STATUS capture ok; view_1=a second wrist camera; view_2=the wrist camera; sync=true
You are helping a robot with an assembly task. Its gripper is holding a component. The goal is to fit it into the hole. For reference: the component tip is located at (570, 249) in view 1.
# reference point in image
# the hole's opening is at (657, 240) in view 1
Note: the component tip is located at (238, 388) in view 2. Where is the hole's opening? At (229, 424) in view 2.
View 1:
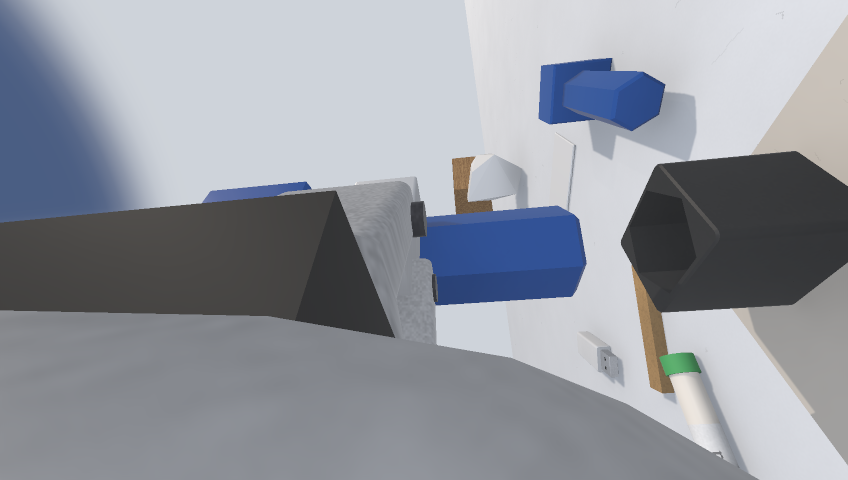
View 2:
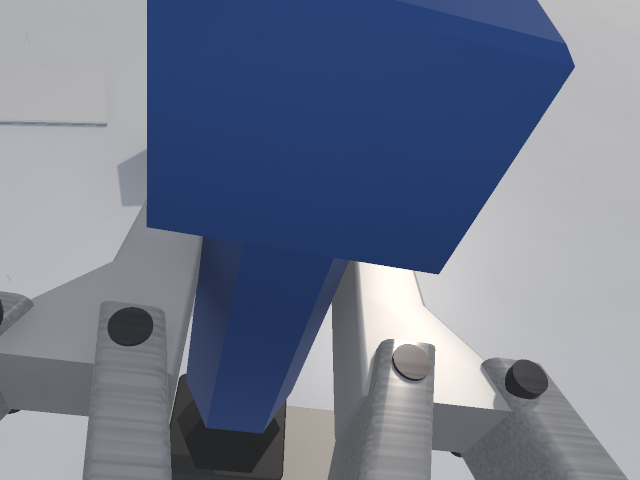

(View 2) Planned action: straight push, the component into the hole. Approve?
Yes. It's lined up and straight, so slide it straight in.

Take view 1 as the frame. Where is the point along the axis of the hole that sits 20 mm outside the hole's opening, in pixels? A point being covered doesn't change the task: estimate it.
(566, 247)

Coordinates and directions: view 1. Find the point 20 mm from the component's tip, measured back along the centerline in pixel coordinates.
(481, 255)

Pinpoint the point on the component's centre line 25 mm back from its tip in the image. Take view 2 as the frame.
(257, 320)

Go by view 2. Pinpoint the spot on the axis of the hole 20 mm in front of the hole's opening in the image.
(240, 383)

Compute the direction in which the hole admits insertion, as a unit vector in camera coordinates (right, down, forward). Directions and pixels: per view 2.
[-0.24, 0.66, 0.71]

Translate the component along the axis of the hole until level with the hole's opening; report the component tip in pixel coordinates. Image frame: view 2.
(228, 426)

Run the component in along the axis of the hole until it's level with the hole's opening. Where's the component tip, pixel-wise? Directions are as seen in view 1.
(658, 242)
